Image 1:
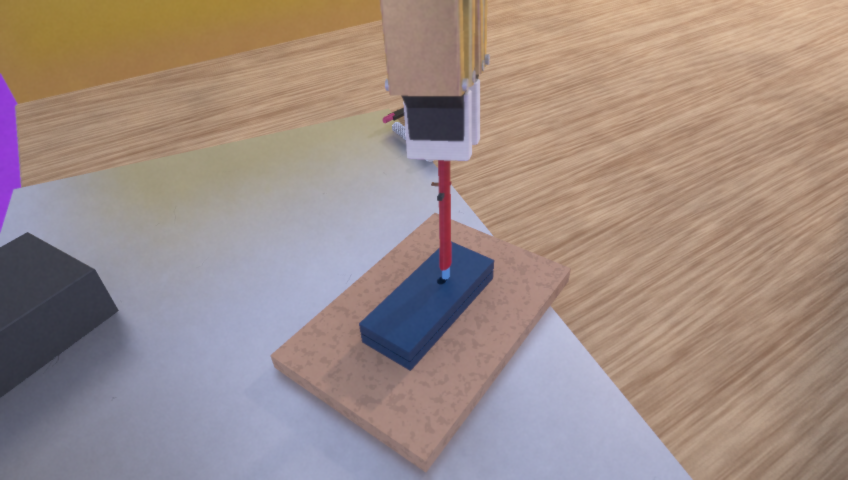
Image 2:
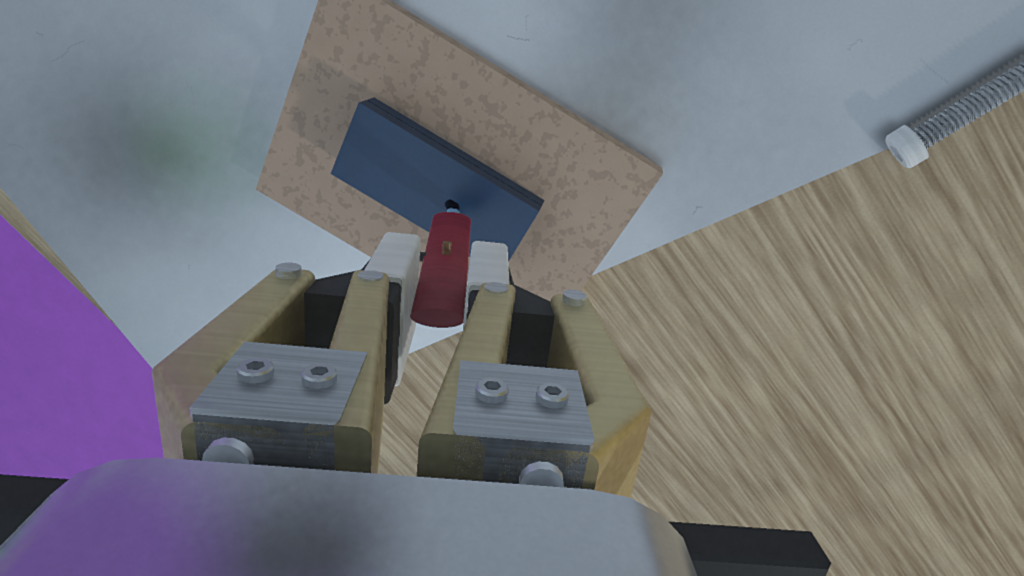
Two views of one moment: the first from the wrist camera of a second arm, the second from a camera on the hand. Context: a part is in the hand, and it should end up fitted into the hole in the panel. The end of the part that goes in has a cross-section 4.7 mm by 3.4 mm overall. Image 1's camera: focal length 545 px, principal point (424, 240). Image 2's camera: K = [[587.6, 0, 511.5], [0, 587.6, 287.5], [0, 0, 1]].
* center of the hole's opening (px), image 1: (441, 280)
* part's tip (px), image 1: (445, 276)
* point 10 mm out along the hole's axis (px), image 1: (441, 265)
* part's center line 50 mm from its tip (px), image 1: (444, 177)
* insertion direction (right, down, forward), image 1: [0.03, 0.77, 0.64]
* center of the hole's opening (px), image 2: (451, 206)
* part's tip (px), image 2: (452, 213)
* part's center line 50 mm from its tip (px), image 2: (445, 266)
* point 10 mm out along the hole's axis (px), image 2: (443, 215)
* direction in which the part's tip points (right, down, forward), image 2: [-0.05, -0.40, 0.91]
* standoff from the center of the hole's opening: 0.2 cm
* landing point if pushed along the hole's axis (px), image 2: (454, 211)
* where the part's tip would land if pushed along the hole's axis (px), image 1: (445, 279)

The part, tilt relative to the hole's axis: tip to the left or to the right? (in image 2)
left

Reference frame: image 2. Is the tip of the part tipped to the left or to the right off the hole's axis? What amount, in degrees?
left, 14°

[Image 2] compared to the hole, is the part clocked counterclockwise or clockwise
counterclockwise

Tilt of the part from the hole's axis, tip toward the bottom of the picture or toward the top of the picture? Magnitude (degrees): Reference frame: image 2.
down, 2°

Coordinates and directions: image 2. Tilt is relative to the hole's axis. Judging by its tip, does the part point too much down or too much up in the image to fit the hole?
down

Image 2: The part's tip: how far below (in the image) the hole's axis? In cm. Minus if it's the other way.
0.2

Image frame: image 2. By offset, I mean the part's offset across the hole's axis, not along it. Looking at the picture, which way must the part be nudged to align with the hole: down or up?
Up
